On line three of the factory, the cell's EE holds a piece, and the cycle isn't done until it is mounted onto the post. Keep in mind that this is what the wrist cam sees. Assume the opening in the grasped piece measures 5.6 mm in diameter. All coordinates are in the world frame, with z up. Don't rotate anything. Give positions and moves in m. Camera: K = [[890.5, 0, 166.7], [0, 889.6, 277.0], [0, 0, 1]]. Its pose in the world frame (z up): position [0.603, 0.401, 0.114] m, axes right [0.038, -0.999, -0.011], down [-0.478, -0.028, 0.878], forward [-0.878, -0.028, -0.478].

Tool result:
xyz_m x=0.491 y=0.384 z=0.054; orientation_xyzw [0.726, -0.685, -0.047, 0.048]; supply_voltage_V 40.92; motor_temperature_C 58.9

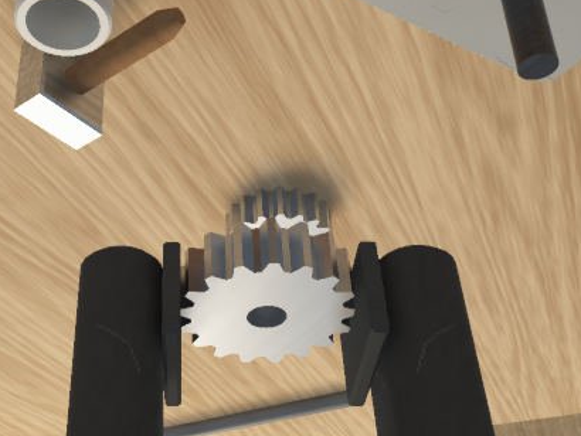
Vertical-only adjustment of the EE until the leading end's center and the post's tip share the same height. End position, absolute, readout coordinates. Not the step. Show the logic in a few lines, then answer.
Now at x=0.491 y=0.384 z=0.054
Move by x=0.000 y=0.000 z=-0.023
x: 0.491 + 0.000 = 0.491
y: 0.384 + 0.000 = 0.384
z: 0.054 - 0.023 = 0.031
So: x=0.491 y=0.384 z=0.031
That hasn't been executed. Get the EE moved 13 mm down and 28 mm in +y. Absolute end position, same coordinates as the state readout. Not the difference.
x=0.491 y=0.412 z=0.041
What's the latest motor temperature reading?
58.9 C
